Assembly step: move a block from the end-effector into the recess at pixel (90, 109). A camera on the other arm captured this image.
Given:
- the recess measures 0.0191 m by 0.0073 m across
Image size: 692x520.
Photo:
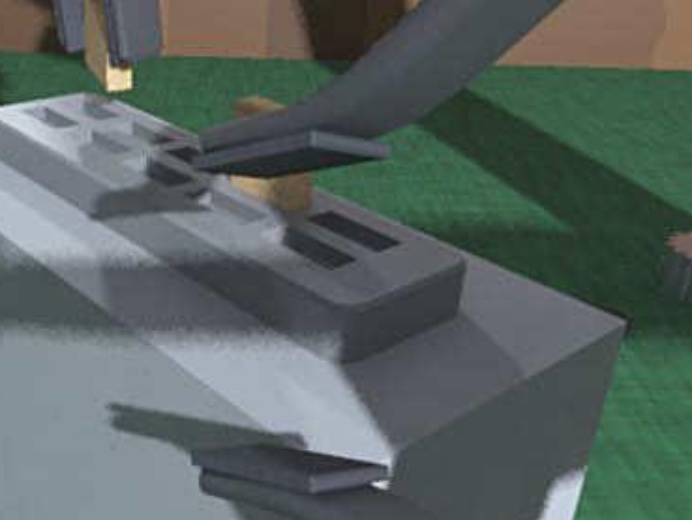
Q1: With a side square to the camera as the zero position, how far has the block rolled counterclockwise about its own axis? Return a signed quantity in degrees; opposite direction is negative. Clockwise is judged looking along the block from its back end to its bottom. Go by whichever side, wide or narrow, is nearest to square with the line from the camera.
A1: 18

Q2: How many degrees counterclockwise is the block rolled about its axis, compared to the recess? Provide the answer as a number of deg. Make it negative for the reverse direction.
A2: -14

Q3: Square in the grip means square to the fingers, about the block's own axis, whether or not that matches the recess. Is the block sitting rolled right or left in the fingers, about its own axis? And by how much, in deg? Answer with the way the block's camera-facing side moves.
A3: left, 14 degrees

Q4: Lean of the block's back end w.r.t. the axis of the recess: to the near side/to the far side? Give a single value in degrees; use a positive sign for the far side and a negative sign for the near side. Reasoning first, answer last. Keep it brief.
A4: If it were straight, the block would be seen about 75° from end-on
It's seen about 65° from end-on
Its back end leans 75 - 65 = 10° to the near side, so its bottom points to the far side
So: -10
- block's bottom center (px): (107, 77)
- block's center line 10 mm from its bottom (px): (107, 39)
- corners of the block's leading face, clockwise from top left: (89, 65), (105, 63), (126, 90), (109, 92)
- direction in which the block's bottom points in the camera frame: [-0.08, 0.78, 0.62]
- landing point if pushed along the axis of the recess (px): (109, 113)
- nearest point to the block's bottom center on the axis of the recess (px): (88, 73)
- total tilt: 10 degrees
